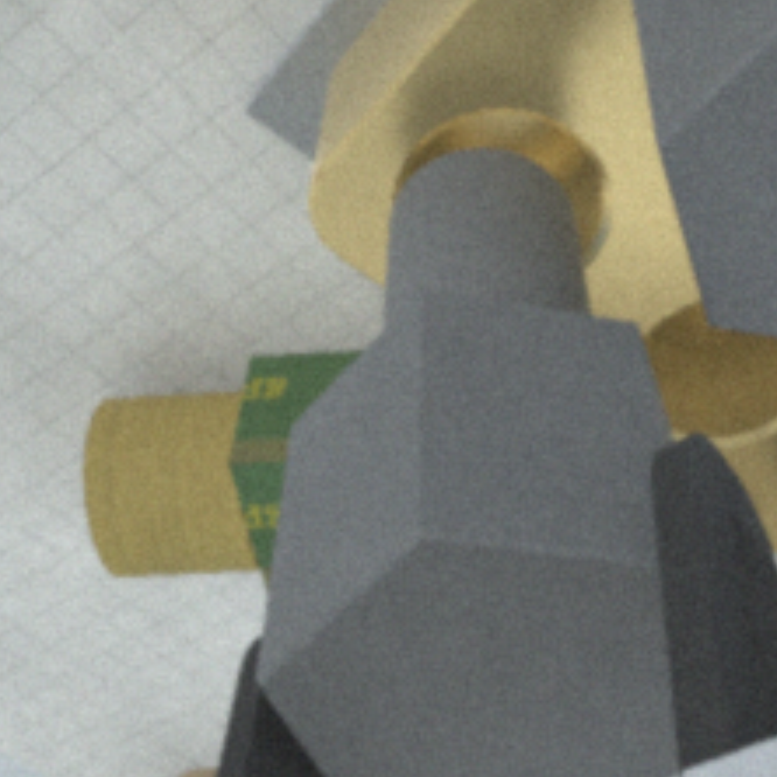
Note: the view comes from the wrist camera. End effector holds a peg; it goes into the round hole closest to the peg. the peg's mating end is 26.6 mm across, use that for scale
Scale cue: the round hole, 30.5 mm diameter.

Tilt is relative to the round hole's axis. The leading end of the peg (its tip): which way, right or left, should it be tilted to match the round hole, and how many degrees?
Right, 2°

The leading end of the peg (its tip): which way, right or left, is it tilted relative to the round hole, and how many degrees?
Left, 2°

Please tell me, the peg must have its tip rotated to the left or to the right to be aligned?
To the right.

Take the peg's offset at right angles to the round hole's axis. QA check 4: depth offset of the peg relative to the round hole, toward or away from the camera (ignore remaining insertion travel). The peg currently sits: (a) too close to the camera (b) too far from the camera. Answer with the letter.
a

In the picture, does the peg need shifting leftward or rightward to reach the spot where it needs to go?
It needs shifting rightward.

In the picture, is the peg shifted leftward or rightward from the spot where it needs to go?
It's shifted leftward.

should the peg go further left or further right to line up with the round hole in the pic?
further right

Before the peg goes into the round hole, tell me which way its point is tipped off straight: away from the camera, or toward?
Away
